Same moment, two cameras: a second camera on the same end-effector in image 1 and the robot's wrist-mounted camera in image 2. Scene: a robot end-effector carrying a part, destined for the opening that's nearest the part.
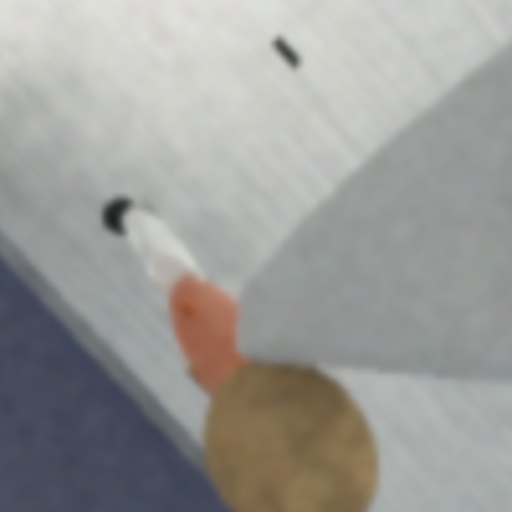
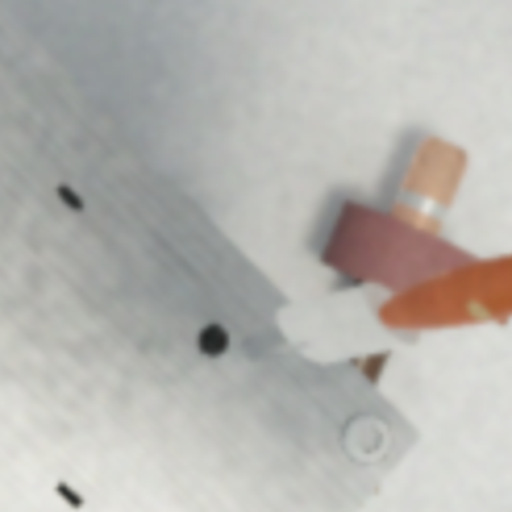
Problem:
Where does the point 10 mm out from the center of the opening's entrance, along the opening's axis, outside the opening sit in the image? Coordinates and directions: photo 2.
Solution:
(236, 345)
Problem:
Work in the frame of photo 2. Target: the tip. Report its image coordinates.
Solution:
(255, 347)
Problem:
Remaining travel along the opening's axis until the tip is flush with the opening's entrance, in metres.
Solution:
0.012 m
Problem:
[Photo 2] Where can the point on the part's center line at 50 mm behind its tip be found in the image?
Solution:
(489, 290)
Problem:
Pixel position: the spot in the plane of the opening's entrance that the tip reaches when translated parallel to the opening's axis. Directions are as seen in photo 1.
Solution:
(106, 215)
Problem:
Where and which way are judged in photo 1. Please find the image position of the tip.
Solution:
(141, 219)
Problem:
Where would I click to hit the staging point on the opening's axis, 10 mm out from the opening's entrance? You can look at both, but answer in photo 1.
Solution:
(150, 219)
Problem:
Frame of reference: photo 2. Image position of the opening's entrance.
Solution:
(214, 340)
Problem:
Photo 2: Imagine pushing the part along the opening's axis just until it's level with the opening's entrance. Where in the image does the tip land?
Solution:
(227, 340)
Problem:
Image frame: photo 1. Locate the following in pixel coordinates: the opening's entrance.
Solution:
(121, 216)
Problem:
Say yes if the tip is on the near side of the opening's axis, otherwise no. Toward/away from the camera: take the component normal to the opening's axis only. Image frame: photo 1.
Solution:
Yes
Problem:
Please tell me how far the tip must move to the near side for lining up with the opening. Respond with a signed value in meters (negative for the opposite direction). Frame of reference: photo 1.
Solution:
-0.002
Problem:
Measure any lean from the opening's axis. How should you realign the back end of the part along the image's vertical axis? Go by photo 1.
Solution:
Tilt it up
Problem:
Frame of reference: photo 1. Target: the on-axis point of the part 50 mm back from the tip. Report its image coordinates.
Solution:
(222, 345)
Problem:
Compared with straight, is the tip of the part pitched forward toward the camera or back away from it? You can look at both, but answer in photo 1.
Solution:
The tip is pitched back away from the camera.
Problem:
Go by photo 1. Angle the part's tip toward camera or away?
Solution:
toward
